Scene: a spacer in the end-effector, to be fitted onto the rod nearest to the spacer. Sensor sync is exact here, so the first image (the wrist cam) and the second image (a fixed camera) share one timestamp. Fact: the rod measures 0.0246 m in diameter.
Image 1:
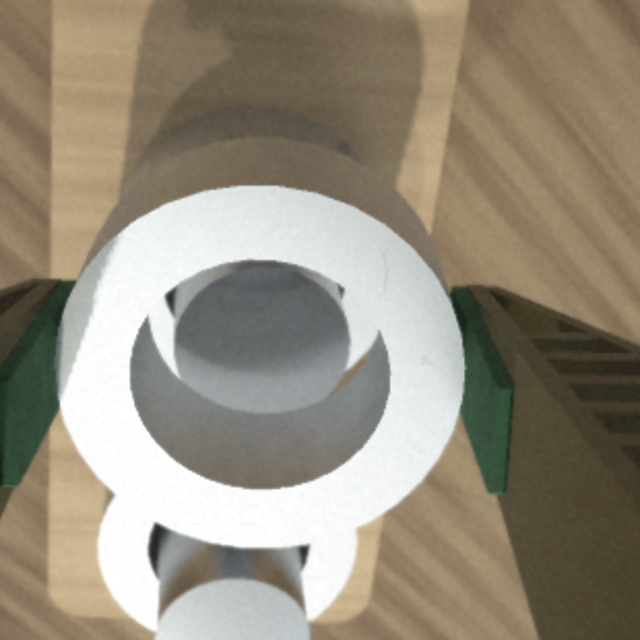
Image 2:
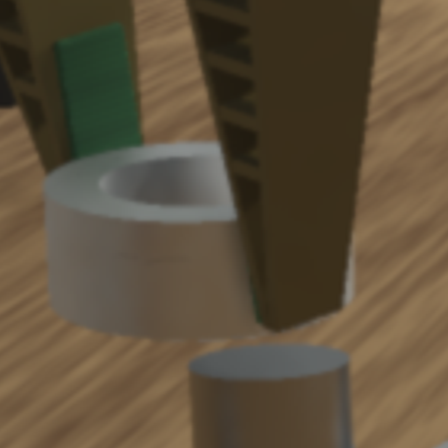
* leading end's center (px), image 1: [264, 312]
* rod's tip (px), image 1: [262, 348]
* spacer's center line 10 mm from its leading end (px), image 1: [262, 348]
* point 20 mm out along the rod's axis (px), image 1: [271, 425]
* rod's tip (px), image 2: [268, 361]
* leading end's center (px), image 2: [201, 296]
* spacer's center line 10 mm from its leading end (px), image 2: [199, 231]
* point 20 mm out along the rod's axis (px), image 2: [261, 230]
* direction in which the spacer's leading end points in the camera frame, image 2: [0.01, 0.92, 0.39]
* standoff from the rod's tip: 12 mm
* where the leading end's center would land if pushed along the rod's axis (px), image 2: [206, 373]
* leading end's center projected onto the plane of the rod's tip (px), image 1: [259, 273]
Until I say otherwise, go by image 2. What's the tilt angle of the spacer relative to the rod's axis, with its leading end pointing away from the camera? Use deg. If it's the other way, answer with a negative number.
5
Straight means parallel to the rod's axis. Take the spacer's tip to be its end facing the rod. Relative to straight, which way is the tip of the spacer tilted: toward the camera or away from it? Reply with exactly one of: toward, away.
away
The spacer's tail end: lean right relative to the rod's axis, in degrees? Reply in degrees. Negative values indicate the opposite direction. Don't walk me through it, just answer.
1
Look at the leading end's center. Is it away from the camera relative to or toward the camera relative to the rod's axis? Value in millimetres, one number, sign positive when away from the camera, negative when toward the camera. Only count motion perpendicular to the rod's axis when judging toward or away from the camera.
-6
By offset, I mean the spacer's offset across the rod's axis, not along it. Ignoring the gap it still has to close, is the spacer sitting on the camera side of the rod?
Yes
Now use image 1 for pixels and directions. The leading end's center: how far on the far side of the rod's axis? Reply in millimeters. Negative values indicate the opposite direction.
-11
